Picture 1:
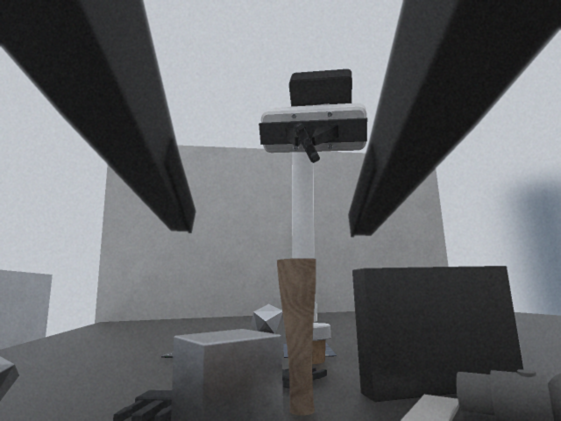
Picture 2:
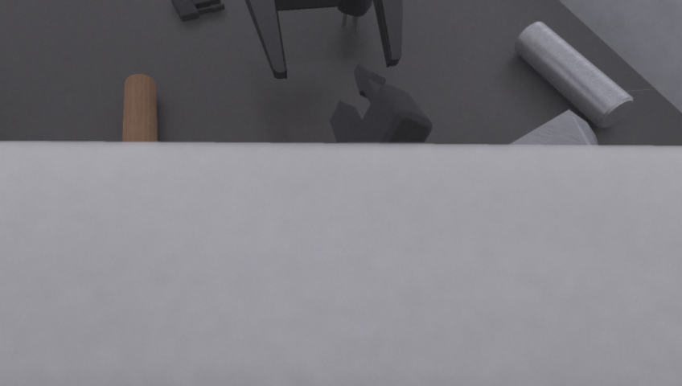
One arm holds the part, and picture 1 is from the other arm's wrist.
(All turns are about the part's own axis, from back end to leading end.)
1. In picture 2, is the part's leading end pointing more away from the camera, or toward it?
Away
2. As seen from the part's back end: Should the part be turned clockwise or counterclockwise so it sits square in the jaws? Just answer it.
Counterclockwise
